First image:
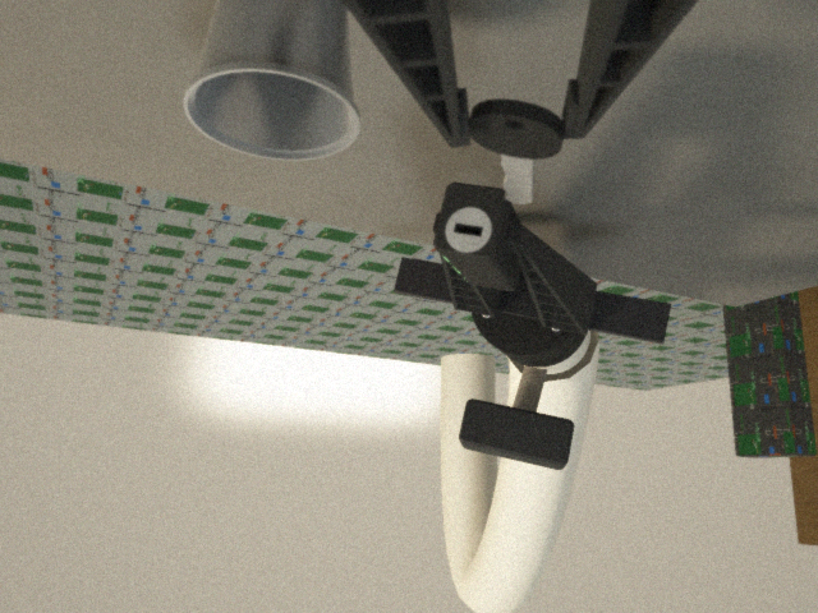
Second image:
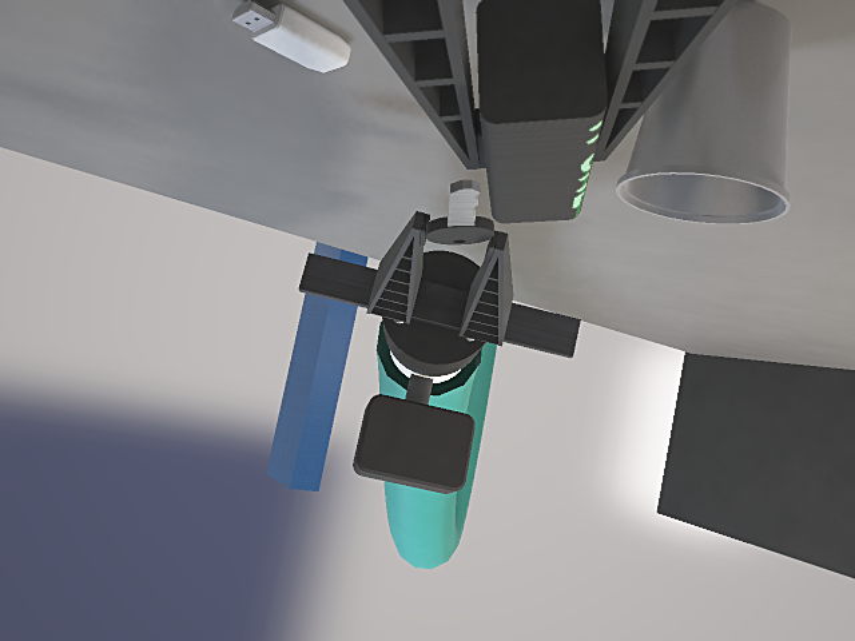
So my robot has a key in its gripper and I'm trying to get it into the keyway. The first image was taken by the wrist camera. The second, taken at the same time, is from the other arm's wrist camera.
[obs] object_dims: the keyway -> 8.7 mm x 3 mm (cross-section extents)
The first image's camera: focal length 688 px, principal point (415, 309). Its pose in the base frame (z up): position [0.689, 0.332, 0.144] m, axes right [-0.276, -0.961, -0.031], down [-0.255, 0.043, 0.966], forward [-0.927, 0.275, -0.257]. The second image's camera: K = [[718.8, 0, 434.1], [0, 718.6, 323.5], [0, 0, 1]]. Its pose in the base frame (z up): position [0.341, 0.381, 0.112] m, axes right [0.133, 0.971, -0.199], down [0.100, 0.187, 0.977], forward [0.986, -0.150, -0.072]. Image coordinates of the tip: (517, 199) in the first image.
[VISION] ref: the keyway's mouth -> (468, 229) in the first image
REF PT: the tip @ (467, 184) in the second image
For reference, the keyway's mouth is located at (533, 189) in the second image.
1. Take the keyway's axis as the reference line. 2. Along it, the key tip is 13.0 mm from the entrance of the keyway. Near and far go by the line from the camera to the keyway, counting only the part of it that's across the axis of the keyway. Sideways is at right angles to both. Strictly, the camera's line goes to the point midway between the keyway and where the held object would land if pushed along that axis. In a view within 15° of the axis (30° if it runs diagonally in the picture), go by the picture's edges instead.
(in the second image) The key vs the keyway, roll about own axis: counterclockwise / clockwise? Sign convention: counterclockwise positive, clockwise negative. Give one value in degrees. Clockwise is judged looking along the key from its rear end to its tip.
0
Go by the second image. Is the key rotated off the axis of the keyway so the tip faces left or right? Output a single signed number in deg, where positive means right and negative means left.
7
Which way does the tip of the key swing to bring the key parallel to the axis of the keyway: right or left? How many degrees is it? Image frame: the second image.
7° left
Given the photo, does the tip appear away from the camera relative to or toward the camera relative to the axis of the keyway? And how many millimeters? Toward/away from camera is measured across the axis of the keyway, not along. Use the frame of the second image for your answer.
7.9 mm away
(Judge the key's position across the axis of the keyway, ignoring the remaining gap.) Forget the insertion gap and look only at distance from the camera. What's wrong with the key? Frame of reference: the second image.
Too far from the camera.
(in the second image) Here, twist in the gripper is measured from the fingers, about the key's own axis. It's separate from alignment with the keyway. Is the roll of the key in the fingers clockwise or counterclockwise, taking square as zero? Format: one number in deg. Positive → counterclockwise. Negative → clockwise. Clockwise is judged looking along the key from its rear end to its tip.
-15
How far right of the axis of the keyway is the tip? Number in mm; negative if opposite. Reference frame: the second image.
-15.2
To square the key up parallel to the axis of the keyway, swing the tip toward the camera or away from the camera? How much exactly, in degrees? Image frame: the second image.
3° away
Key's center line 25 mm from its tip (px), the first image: (517, 163)
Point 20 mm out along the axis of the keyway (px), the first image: (453, 209)
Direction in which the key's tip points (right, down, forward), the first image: [0.15, 0.20, 0.97]
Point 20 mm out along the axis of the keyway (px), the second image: (531, 218)
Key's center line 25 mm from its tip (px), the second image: (462, 213)
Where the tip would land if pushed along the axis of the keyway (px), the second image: (462, 163)
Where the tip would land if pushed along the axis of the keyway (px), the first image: (523, 214)
